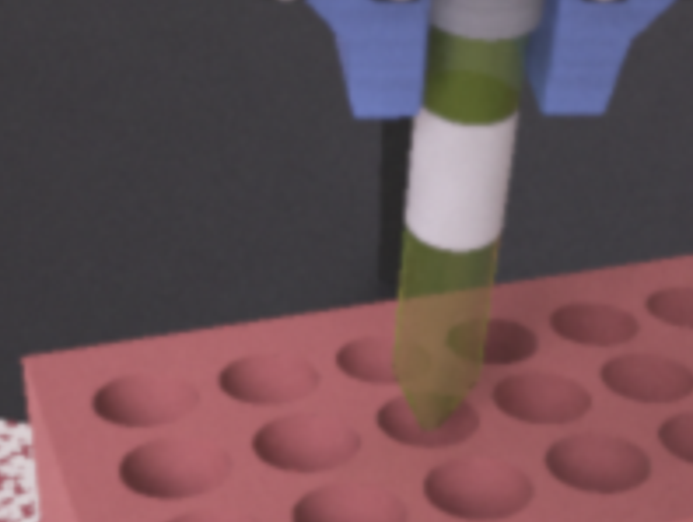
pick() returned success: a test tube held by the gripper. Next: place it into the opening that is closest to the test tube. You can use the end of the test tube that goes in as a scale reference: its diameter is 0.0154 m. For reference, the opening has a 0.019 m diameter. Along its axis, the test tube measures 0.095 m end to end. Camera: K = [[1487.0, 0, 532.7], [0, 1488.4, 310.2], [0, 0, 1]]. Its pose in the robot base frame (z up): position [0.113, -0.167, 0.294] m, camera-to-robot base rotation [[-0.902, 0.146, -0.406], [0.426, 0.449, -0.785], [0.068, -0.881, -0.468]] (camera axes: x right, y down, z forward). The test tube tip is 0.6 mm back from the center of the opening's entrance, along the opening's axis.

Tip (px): (429, 423)
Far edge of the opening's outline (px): (429, 392)
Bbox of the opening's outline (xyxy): [376, 392, 480, 447]
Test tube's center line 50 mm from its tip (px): (455, 204)
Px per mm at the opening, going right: 5.5
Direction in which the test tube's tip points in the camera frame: [-0.13, 0.75, 0.65]
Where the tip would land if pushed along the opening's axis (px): (429, 426)
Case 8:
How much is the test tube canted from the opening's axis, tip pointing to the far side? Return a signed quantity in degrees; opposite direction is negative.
13
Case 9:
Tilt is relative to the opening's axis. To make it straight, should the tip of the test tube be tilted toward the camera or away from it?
The tip should be tilted 13° toward the camera.
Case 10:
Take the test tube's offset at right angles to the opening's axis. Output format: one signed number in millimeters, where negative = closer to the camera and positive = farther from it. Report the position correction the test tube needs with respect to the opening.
2
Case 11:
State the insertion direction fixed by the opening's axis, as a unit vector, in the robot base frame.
[0.00, 0.00, -1.00]
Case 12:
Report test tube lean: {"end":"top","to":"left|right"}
{"end":"top","to":"right"}
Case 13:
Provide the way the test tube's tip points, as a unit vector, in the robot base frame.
[-0.04, -0.23, -0.97]
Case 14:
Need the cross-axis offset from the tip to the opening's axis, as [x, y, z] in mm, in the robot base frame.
[-0.7, -2.3, 0.0]
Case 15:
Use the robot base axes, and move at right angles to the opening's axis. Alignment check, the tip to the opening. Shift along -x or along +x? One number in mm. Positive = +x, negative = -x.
-1
